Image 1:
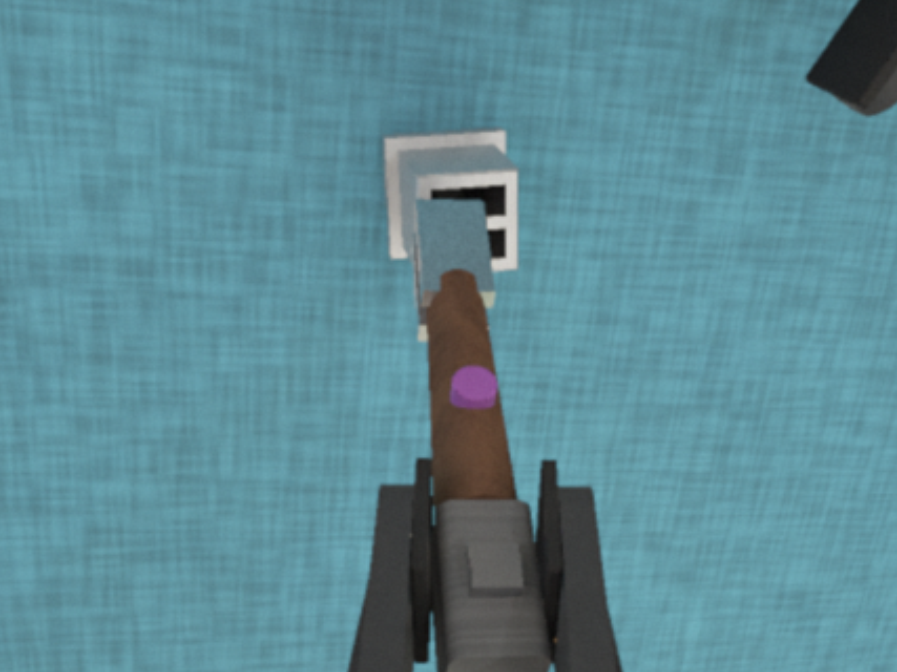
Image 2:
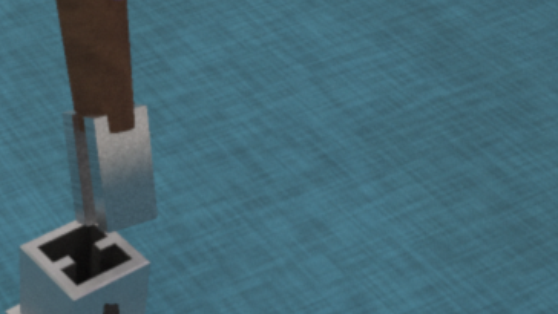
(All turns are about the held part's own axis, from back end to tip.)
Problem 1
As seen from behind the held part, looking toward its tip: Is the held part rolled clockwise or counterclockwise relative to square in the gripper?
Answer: Clockwise

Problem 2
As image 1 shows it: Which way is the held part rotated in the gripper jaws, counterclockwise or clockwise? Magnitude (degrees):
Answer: 6° clockwise
